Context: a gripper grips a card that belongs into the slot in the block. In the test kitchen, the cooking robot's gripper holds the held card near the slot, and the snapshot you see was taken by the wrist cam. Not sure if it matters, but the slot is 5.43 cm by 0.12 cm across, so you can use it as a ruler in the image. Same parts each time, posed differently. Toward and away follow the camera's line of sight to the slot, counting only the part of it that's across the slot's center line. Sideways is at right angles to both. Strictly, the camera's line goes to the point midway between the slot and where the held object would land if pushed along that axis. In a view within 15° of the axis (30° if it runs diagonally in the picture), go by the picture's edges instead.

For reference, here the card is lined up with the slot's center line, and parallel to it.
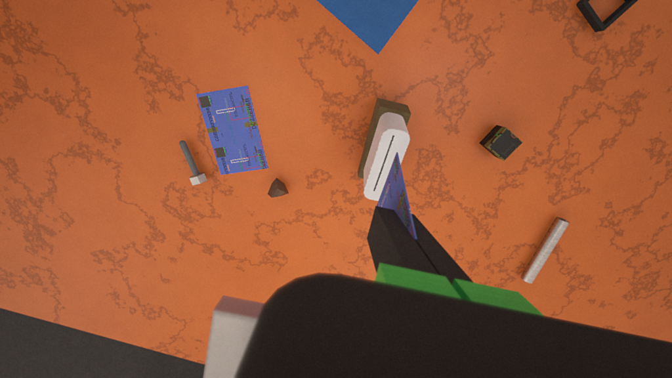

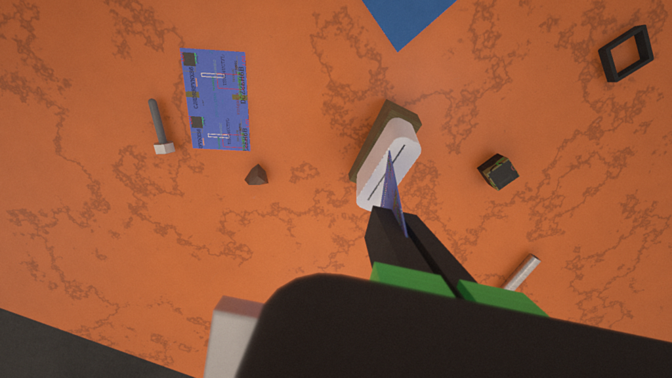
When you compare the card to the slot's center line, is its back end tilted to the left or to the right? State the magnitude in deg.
right, 1°

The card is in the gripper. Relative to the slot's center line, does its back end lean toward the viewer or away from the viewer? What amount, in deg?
away, 1°

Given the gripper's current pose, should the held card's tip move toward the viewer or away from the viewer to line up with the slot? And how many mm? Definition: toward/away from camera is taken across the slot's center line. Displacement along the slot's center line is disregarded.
toward, 3.8 mm

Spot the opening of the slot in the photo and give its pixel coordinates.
(385, 174)

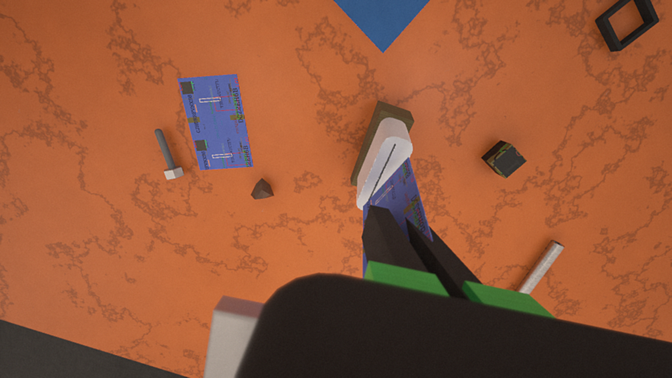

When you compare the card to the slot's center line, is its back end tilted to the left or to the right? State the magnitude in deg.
0°

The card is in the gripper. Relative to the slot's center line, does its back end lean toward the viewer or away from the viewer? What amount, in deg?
0°

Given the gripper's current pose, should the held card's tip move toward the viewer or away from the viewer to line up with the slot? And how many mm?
toward, 4.3 mm

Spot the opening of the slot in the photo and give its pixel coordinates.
(380, 175)

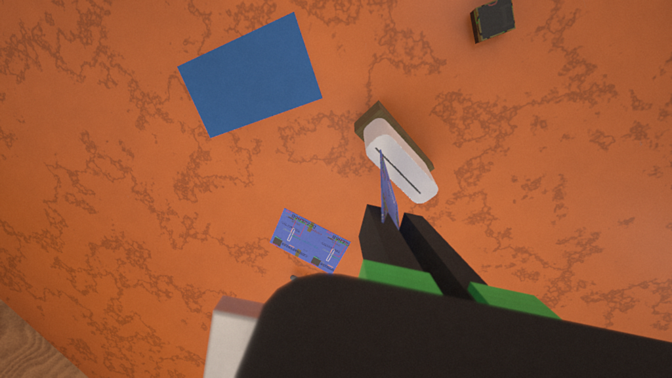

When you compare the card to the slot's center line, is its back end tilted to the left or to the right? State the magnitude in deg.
left, 7°

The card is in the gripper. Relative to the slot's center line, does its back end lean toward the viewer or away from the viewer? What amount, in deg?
away, 6°

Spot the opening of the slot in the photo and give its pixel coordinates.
(398, 171)

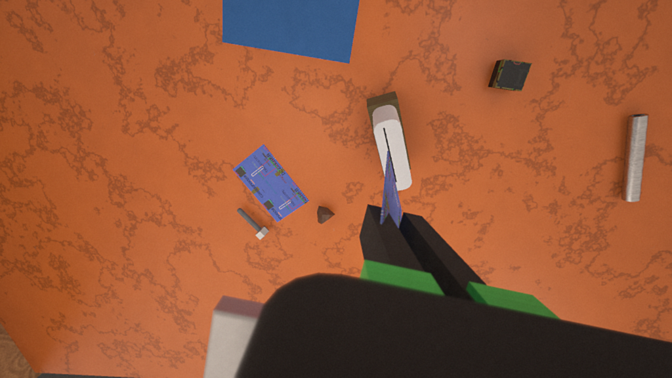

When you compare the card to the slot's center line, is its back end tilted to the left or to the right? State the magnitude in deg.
left, 7°

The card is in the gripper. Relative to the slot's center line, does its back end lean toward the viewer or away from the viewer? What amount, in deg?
away, 1°

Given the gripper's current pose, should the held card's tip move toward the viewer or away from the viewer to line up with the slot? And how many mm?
0.0 mm

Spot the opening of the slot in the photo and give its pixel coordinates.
(390, 156)

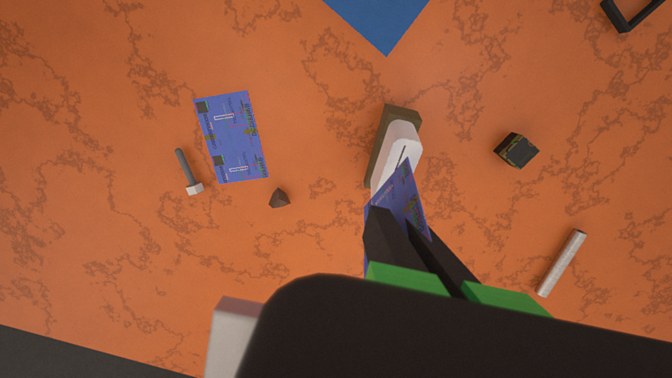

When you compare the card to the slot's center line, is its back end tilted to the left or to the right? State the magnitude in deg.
0°

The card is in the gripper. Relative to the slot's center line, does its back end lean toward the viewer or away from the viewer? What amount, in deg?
0°

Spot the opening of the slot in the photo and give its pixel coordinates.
(393, 176)

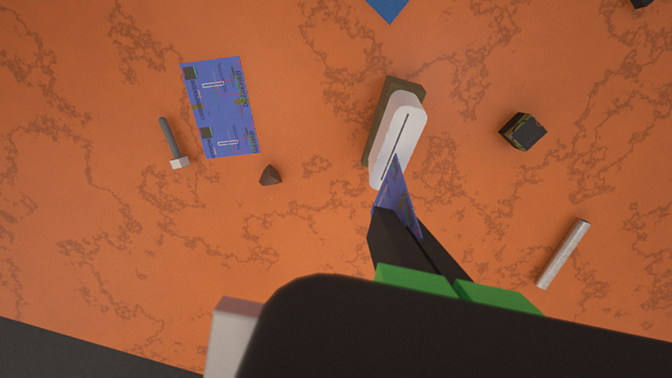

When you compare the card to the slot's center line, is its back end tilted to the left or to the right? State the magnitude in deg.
right, 2°

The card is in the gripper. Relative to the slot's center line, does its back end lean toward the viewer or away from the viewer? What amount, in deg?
0°

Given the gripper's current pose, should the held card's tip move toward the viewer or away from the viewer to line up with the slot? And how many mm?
toward, 23.7 mm

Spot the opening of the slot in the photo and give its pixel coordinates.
(393, 149)

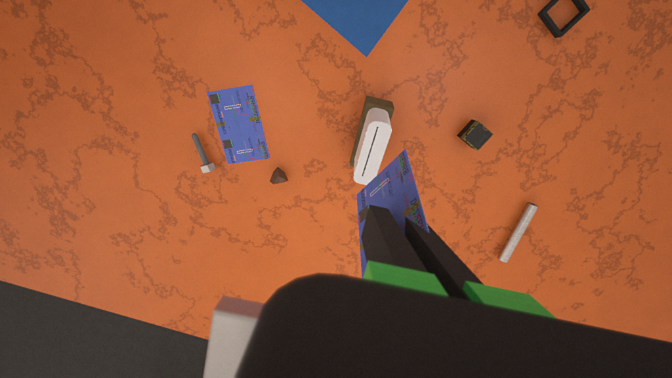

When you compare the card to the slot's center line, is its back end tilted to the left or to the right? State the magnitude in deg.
right, 3°

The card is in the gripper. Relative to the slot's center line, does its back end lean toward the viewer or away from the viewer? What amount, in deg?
away, 11°

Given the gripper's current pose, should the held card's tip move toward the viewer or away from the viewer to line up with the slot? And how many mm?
away, 17.1 mm

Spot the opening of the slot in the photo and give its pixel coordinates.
(369, 152)
